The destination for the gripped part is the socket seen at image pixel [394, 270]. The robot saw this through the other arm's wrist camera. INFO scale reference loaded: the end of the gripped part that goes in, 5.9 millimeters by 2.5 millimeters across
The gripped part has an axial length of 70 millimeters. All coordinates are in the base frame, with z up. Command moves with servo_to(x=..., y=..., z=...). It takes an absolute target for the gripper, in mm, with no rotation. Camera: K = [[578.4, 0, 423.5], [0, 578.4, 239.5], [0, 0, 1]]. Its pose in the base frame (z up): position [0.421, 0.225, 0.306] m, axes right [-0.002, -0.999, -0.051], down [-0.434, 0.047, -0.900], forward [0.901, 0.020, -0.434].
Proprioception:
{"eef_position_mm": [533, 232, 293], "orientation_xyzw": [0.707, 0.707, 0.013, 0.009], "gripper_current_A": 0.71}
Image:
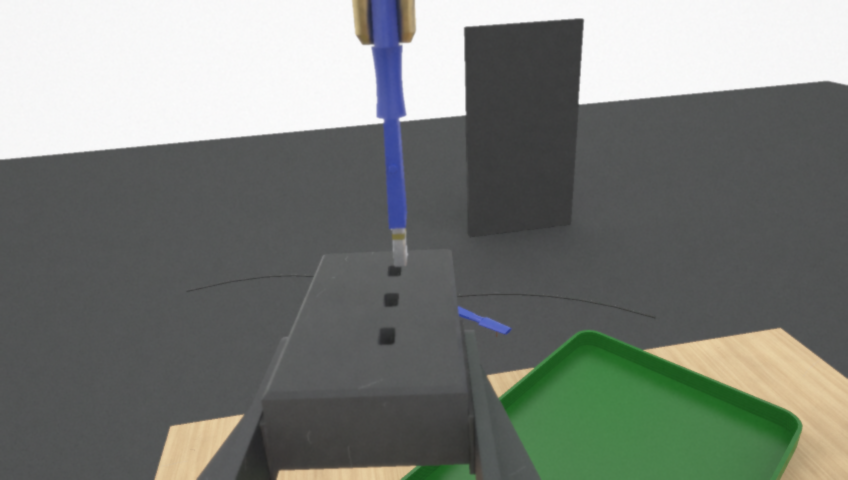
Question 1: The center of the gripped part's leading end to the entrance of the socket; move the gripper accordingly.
servo_to(x=551, y=235, z=281)
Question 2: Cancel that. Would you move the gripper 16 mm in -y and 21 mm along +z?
servo_to(x=533, y=216, z=314)
